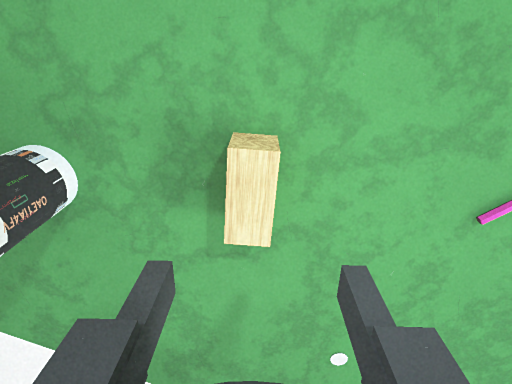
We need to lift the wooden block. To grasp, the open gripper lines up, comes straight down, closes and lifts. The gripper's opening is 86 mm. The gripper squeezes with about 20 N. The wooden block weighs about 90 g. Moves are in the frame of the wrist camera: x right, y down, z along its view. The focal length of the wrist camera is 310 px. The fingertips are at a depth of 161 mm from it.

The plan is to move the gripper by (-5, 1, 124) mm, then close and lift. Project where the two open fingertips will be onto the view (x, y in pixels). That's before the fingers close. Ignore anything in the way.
(204, 241) and (297, 244)

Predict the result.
The fingers miss it, and close on air.
